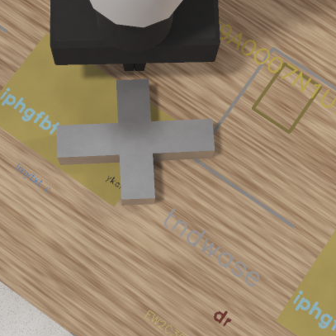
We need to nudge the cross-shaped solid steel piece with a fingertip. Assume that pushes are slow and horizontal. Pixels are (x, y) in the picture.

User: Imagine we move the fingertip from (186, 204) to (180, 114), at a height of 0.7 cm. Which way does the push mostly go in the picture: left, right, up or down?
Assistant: up

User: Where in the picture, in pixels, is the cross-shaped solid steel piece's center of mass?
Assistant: (135, 142)

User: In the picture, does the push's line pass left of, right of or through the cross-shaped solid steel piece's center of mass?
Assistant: Right of it

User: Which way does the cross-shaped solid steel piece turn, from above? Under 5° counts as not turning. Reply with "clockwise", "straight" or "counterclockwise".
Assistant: counterclockwise
